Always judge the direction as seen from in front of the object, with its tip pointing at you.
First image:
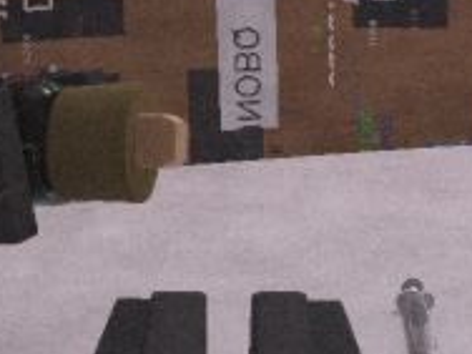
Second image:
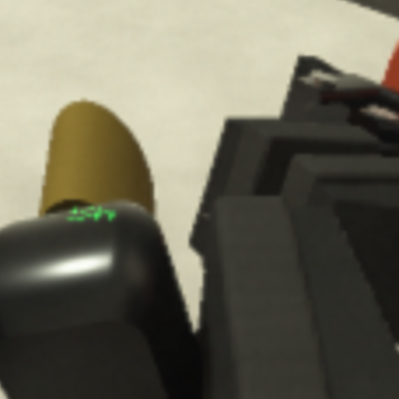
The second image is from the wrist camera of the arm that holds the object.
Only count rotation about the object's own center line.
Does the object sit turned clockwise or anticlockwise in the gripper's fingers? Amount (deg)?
clockwise, 17 degrees

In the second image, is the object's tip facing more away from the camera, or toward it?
away
